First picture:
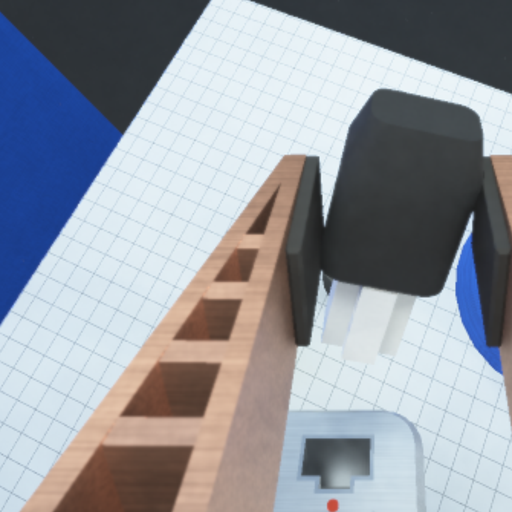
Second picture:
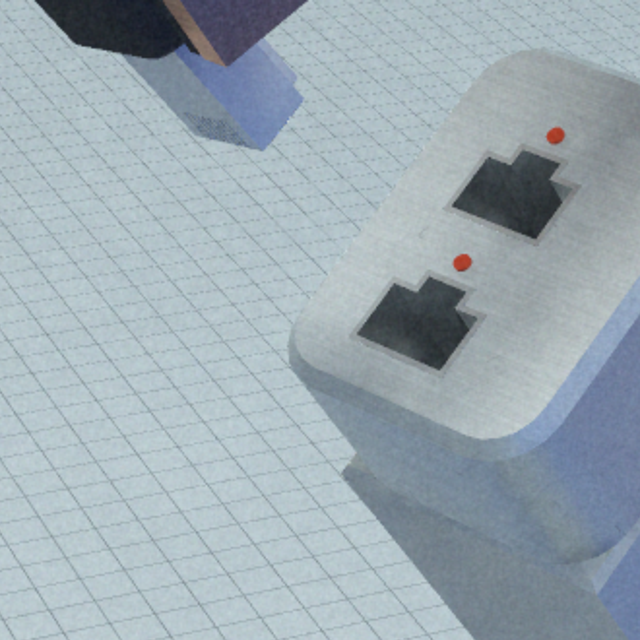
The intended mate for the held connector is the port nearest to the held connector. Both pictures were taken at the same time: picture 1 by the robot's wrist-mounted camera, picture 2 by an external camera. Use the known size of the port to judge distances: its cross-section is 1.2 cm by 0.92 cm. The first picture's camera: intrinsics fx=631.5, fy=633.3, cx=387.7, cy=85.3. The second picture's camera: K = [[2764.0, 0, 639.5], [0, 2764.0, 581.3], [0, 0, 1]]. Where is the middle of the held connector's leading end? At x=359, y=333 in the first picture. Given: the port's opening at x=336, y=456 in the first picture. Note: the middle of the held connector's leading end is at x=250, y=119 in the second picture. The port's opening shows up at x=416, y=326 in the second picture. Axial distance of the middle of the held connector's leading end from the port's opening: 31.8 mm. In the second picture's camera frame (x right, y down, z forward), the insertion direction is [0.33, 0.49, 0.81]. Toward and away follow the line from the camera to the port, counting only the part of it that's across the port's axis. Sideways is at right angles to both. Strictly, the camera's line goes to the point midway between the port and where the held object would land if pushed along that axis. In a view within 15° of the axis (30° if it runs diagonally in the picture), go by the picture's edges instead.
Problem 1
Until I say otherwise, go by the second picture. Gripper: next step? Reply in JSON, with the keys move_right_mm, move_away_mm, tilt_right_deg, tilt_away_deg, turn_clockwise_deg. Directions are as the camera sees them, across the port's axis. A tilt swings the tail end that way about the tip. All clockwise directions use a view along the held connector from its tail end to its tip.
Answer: {"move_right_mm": 1.6, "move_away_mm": -4.8, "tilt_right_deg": 6, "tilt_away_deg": -13, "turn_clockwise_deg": -1}
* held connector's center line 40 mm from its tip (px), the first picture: x=426, y=117
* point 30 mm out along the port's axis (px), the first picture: x=328, y=338
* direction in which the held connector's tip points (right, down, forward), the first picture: [-0.23, 0.86, 0.45]
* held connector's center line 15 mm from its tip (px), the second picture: x=153, y=9
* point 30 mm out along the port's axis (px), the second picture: x=292, y=149
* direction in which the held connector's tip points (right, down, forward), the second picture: [0.50, 0.56, 0.66]
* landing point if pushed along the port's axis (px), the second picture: x=385, y=307
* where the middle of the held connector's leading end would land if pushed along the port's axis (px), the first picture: x=364, y=459
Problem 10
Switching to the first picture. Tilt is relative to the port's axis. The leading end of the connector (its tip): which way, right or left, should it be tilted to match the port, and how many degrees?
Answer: Right, 14°
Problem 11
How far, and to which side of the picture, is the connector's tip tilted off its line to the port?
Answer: 14° to the left
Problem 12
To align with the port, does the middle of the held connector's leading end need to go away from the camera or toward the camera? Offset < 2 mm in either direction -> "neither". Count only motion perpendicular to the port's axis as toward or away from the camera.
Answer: neither
